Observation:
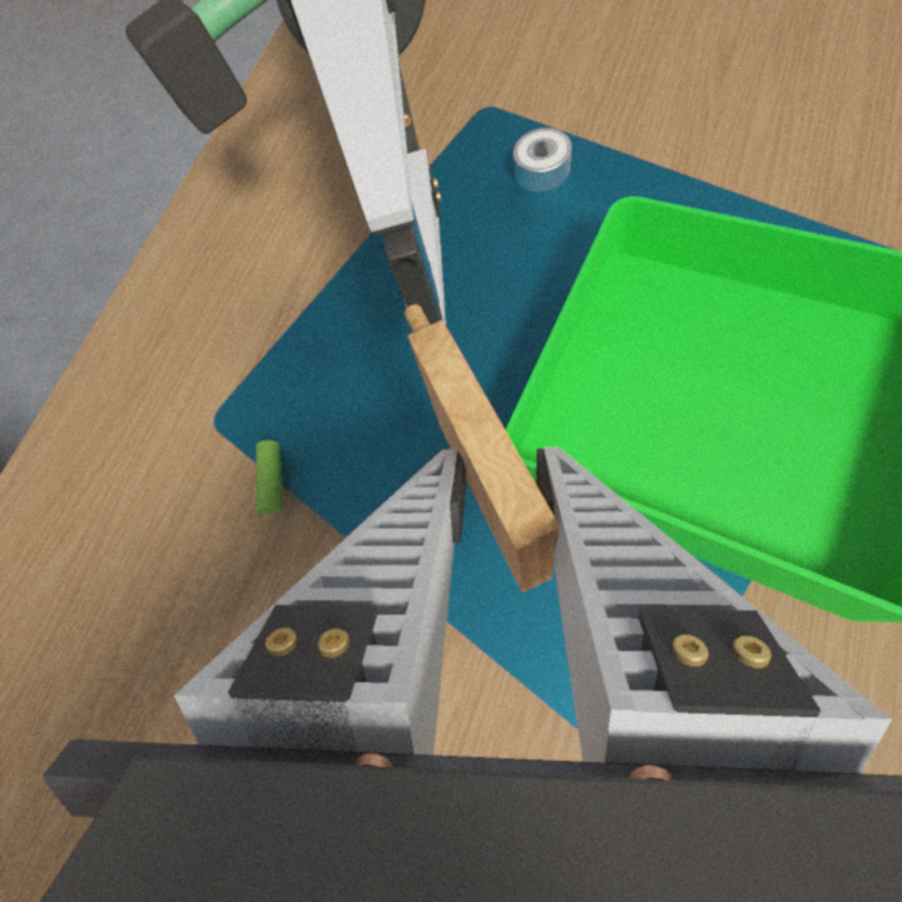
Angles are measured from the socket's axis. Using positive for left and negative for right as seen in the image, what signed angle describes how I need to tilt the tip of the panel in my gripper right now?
-12°
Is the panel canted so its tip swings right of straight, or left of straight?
Left
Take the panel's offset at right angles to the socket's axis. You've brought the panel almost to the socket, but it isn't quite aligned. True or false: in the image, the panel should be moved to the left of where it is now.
False
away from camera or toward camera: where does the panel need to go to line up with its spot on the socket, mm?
toward camera, 5.8 mm
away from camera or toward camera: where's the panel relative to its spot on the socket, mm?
away from camera, 5.8 mm
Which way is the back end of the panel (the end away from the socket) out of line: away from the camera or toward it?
Toward it
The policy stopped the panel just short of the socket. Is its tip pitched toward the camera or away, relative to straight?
Its tip is pitched away from the camera.
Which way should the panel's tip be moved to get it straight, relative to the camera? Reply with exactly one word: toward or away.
toward
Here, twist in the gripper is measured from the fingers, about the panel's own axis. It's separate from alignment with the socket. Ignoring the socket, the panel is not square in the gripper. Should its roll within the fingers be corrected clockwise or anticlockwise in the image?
Clockwise
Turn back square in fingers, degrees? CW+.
+4°
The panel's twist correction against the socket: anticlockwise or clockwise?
The twist correction is anticlockwise.
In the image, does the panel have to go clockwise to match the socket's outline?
No.
